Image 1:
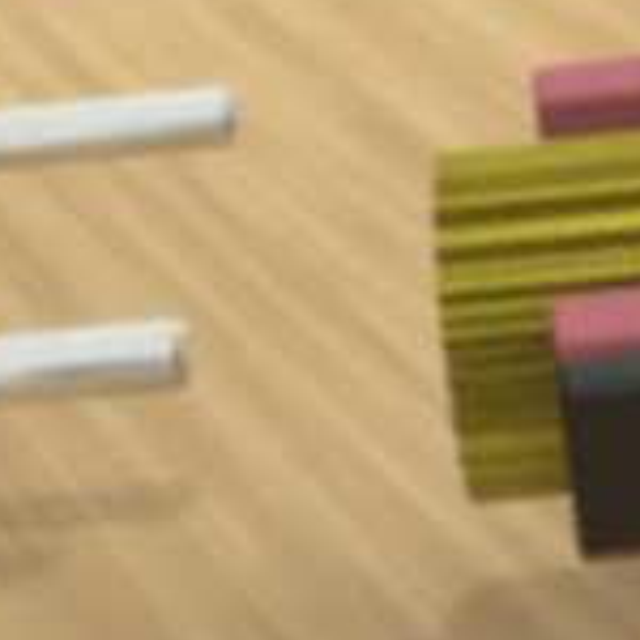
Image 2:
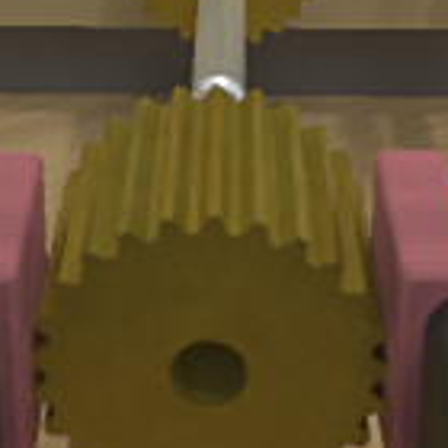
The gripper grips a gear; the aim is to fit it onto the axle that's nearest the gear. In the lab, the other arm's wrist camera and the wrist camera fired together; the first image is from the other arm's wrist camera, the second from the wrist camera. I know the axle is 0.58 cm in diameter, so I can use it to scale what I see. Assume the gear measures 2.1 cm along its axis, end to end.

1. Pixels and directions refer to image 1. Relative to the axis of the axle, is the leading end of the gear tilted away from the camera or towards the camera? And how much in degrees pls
0°

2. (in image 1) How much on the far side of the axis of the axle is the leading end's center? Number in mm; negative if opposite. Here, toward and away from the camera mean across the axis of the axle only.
0.0

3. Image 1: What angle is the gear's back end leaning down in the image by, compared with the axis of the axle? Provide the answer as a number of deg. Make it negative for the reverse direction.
0
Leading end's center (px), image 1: (456, 330)
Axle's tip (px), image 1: (189, 354)
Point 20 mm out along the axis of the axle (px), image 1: (436, 331)
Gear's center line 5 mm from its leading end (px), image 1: (519, 324)
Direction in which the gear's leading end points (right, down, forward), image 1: [-0.99, 0.09, 0.06]
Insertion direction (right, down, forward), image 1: [-0.99, 0.09, 0.06]
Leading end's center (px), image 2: (213, 221)
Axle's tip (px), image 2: (218, 104)
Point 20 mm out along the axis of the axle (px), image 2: (214, 210)
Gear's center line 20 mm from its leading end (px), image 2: (208, 369)
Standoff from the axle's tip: 21.6 mm
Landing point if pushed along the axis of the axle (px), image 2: (217, 105)
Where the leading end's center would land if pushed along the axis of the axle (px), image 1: (189, 355)
